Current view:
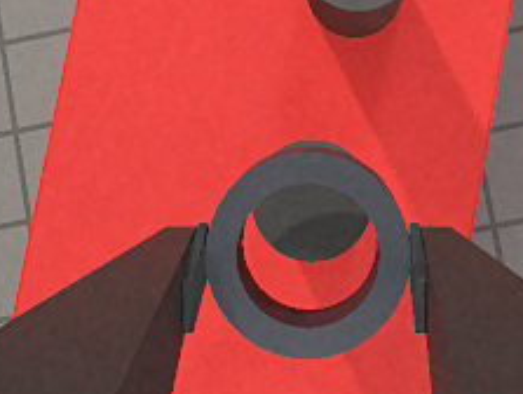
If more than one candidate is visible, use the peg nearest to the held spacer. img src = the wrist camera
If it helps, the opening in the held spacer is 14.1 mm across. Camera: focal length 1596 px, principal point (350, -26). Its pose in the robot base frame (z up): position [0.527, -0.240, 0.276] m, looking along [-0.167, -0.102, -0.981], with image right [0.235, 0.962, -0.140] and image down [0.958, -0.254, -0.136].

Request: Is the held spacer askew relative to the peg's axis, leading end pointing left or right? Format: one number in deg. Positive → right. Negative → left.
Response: 0

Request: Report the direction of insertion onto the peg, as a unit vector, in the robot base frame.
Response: [-0.06, -0.14, -0.99]

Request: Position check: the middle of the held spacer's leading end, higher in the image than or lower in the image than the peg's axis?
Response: Lower

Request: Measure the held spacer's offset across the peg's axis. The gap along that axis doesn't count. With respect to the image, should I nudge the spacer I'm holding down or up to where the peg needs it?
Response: up

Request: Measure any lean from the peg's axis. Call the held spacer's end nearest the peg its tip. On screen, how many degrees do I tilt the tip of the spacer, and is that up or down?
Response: 3°, down

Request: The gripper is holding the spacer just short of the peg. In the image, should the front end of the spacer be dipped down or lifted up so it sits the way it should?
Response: down

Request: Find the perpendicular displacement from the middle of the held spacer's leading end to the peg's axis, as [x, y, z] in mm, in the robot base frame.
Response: [-4.0, 1.1, 0.1]

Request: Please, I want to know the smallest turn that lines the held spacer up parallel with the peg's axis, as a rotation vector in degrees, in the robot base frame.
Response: [-1, -3, 0]

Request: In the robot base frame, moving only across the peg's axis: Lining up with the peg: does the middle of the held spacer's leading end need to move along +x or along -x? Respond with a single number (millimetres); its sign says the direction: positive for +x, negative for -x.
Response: -4

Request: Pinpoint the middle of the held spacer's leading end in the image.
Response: (309, 242)

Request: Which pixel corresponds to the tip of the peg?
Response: (312, 200)

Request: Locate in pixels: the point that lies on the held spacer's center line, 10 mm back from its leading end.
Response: (308, 253)

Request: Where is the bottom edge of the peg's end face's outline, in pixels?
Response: (311, 262)

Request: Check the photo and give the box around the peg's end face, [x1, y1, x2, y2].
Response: [251, 139, 372, 262]

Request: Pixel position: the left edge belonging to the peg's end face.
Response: (251, 200)

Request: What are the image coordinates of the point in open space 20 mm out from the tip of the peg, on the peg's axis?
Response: (308, 206)

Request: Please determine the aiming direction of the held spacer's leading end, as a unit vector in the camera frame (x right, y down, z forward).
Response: [-0.01, 0.06, 1.00]

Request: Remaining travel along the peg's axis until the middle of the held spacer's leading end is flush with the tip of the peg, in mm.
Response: Can't tell exactly from nearly end-on: roughly 0 to 8 mm. A look from the side would help.

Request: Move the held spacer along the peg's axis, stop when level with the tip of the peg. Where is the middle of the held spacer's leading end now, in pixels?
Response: (310, 239)
